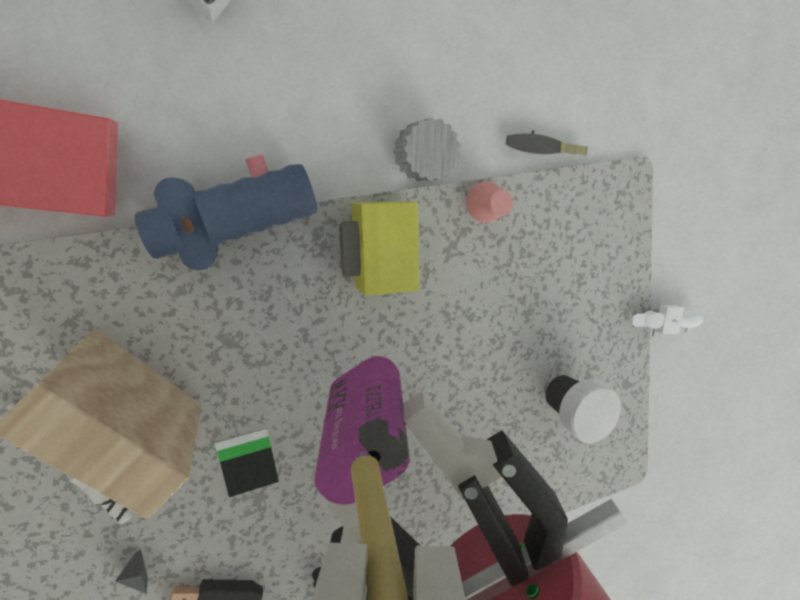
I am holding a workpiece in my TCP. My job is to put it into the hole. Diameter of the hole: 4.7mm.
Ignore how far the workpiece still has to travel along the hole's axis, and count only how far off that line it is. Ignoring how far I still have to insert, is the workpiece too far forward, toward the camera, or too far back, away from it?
It's too far forward.
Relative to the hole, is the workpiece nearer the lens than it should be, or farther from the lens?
Nearer
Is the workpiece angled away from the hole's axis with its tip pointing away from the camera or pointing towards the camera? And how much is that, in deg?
away, 1 degree
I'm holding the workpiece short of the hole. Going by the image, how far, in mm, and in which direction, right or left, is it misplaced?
3.0 mm, left
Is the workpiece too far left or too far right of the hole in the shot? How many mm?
Left, 3.0 mm
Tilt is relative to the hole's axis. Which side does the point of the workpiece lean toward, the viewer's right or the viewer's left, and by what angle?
The viewer's left, 8°
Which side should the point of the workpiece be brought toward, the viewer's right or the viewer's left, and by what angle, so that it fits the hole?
The viewer's right, 8°
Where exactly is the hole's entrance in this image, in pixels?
(373, 457)
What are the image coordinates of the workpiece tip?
(363, 457)
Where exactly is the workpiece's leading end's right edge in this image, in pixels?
(370, 456)
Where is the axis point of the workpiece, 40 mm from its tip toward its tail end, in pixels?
(384, 575)
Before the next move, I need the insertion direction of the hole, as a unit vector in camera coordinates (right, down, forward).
[-0.06, -0.31, 0.95]
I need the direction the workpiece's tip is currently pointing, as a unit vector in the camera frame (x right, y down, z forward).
[-0.20, -0.30, 0.94]
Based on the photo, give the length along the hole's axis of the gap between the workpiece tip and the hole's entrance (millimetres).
2.9 mm
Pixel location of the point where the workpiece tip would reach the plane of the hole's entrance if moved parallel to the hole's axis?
(363, 451)
